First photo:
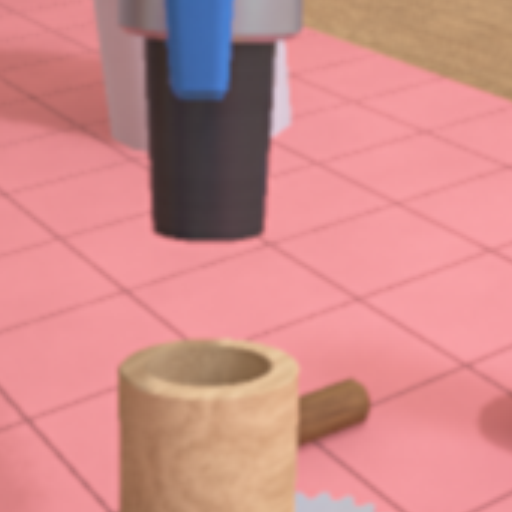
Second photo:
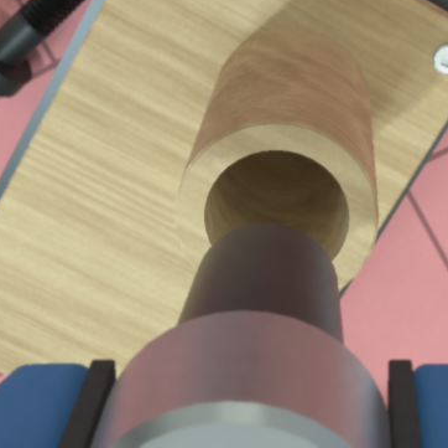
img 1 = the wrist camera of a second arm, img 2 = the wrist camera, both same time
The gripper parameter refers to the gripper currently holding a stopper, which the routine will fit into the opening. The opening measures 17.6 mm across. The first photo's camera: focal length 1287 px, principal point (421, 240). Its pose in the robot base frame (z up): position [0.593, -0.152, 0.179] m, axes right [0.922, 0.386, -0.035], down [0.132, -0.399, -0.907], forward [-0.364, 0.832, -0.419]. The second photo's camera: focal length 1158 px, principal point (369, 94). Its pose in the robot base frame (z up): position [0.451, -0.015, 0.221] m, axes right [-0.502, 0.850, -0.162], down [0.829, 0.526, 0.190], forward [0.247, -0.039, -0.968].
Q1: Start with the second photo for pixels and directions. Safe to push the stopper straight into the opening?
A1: Yes. It's lined up and straight, so guide it straight in.
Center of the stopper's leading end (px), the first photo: (208, 229)
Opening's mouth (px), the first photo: (209, 365)
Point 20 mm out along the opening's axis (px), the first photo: (210, 224)
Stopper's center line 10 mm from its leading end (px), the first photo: (209, 156)
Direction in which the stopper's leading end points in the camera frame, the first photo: [-0.05, 0.97, 0.23]
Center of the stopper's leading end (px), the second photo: (266, 289)
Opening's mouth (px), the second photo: (276, 218)
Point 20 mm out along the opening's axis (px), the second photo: (266, 295)
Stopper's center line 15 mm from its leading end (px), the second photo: (257, 363)
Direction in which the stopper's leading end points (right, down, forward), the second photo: [-0.02, -0.30, 0.95]
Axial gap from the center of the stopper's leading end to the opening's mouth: 19.3 mm
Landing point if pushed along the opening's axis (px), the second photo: (276, 216)
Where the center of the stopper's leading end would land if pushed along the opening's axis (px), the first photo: (207, 365)
